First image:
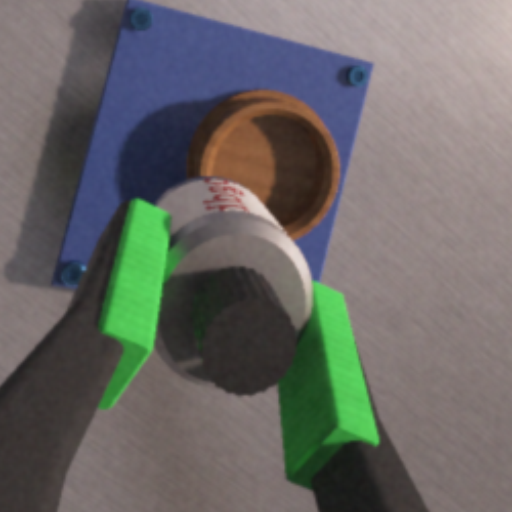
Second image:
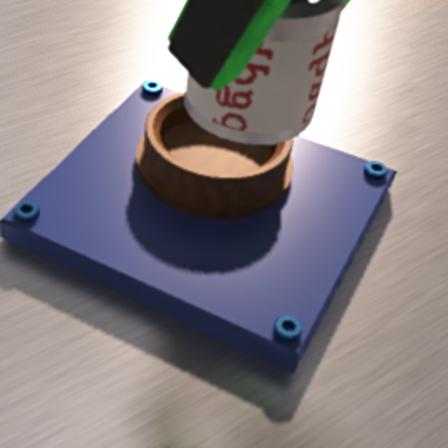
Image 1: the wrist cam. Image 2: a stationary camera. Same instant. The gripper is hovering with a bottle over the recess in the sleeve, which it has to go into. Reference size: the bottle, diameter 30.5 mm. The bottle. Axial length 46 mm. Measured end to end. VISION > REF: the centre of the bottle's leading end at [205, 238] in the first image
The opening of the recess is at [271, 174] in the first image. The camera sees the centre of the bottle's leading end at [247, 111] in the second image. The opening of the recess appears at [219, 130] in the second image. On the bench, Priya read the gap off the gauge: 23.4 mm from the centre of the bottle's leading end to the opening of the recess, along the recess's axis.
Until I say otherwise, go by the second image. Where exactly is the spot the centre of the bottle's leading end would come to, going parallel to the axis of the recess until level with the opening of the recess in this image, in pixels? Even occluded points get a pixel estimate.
[233, 186]
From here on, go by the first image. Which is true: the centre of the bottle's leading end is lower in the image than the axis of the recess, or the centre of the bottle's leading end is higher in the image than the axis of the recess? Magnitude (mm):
lower, 8.0 mm
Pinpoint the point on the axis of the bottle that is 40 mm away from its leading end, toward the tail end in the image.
[242, 328]
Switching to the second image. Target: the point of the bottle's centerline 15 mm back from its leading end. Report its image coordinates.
[258, 53]
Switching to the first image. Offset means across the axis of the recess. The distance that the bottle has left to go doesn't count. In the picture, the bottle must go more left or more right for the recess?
More right
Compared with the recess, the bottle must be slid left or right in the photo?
Right
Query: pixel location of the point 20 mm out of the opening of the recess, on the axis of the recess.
[292, 194]
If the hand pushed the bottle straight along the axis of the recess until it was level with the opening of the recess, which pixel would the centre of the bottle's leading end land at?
[192, 207]
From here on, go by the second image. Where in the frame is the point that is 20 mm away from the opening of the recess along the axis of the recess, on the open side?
[229, 67]
